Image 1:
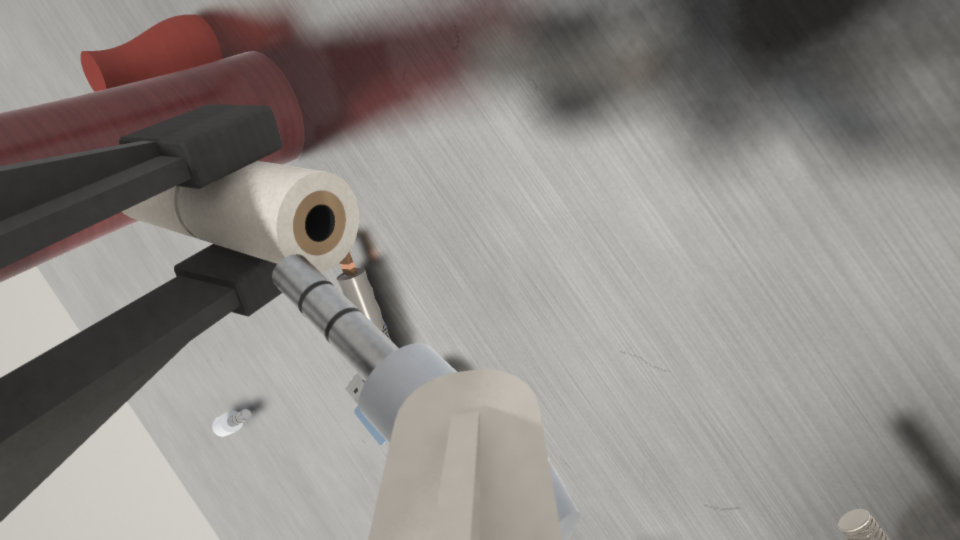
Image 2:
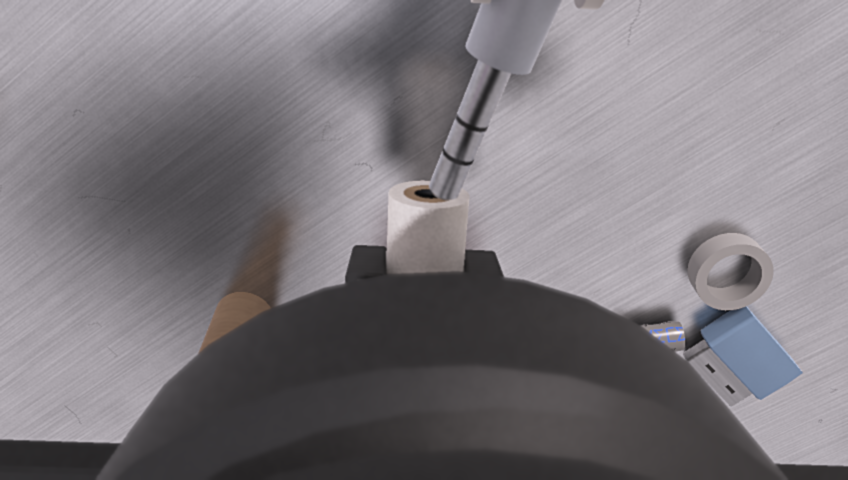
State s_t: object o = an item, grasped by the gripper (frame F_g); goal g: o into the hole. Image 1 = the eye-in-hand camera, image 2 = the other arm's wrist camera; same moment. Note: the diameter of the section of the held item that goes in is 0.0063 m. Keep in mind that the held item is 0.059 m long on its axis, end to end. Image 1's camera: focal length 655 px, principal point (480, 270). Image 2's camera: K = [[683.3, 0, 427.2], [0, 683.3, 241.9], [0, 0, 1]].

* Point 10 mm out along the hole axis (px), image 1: (359, 232)
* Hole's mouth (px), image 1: (320, 223)
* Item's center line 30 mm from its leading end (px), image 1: (398, 381)
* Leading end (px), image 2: (442, 193)
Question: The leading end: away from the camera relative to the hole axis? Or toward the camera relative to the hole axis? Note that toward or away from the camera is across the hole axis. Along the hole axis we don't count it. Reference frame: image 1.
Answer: Toward
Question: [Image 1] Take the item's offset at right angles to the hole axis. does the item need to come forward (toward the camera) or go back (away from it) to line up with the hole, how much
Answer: back, 7.2 mm
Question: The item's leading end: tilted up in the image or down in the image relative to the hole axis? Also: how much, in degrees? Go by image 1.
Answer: Up, 20°
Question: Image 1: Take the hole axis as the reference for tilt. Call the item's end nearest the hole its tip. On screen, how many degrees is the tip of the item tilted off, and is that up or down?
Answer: 20°, up
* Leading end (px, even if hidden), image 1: (287, 268)
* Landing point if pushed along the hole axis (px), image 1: (272, 263)
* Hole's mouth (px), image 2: (429, 193)
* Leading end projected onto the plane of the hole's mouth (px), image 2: (441, 212)
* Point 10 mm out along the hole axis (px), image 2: (431, 149)
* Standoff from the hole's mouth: 4.0 mm
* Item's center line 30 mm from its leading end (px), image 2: (498, 57)
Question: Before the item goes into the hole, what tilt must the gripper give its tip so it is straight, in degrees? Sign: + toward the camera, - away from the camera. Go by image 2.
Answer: +11°
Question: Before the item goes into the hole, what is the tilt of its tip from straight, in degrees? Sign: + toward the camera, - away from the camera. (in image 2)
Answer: -11°
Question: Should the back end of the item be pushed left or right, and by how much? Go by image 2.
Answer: Left, 16°
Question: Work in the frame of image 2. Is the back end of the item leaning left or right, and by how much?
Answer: Right, 16°
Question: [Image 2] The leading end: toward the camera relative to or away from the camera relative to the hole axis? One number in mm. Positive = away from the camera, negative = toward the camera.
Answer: -10.9
